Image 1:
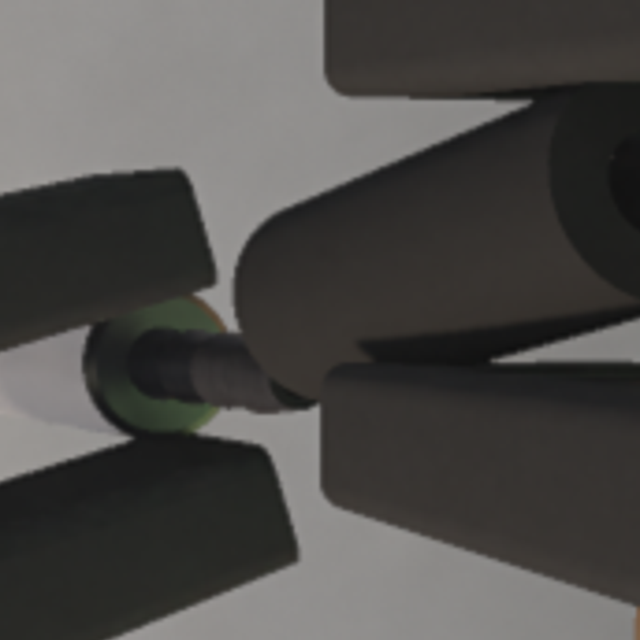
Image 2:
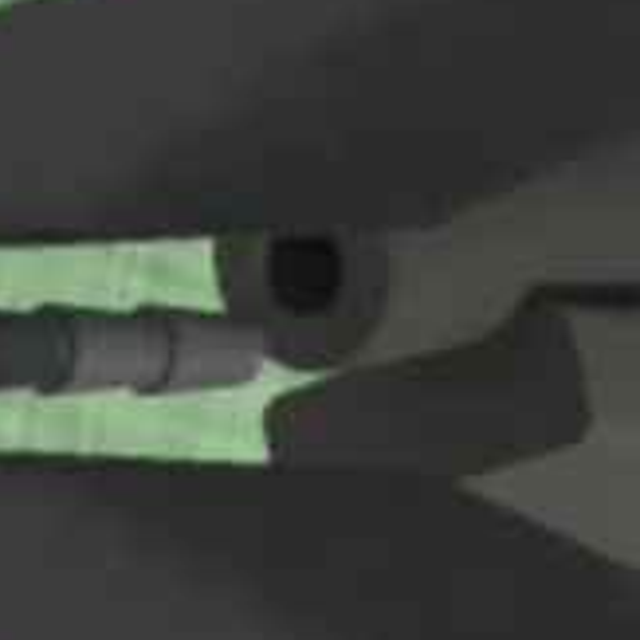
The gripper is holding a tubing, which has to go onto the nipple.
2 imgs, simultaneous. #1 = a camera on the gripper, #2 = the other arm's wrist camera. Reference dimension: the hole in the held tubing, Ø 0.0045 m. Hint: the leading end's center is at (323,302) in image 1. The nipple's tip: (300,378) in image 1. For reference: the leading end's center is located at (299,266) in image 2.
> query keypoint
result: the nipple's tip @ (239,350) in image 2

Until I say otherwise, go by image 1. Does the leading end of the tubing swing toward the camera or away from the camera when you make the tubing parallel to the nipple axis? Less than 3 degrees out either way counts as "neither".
away
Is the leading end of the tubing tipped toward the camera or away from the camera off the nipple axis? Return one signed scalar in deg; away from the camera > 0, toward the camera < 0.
-5.9
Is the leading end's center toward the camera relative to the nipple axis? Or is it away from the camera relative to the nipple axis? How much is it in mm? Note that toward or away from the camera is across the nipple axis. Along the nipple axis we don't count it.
toward, 0.6 mm
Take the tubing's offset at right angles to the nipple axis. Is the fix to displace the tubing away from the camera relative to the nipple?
Yes
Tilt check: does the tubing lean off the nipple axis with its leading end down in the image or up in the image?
down
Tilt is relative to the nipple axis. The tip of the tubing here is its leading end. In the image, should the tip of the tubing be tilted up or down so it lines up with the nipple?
up
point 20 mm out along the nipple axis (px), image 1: (483,397)
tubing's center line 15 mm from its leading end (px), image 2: (530,221)
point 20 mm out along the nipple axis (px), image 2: (616,350)
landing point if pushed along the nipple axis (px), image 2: (227,265)
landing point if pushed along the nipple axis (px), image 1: (293,301)
